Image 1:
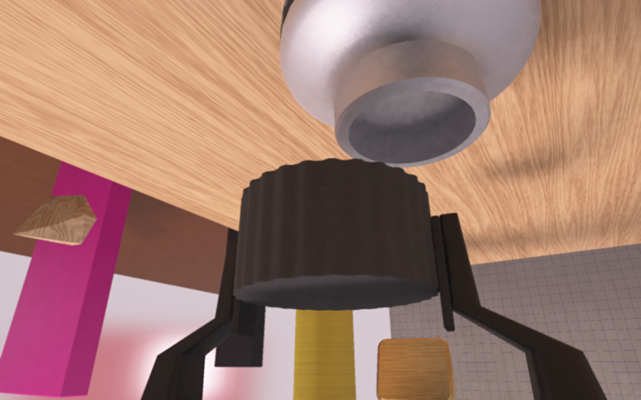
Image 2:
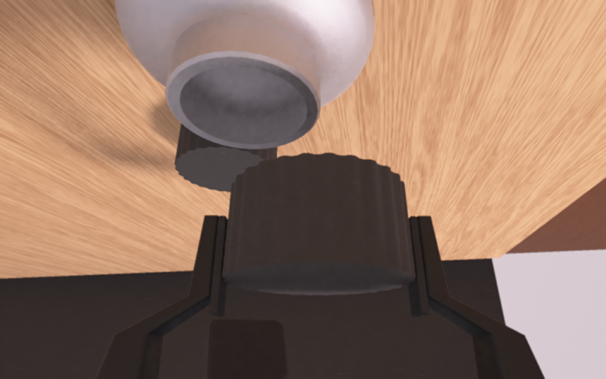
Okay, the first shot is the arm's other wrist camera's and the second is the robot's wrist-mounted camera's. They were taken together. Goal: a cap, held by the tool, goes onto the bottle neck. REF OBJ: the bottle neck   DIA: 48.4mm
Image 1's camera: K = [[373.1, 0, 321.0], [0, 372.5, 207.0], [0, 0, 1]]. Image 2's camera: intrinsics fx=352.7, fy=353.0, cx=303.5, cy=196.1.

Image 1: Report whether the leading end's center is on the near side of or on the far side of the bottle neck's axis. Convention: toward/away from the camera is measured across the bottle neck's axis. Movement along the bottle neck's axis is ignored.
Near side
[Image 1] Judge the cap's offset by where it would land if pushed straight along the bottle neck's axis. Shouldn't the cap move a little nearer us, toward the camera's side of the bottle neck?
No
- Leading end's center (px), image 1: (334, 204)
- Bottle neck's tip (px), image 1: (410, 132)
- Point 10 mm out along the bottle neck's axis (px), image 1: (413, 160)
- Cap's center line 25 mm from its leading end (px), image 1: (335, 289)
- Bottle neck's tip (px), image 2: (244, 111)
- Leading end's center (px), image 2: (317, 195)
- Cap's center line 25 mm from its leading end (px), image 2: (317, 275)
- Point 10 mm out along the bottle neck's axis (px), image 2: (242, 138)
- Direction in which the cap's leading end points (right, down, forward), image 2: [0.01, -0.92, 0.39]
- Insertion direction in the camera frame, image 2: [0.00, -0.92, 0.39]
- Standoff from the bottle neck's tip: 25.2 mm
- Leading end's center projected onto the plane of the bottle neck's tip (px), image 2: (316, 127)
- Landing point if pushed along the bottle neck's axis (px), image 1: (332, 132)
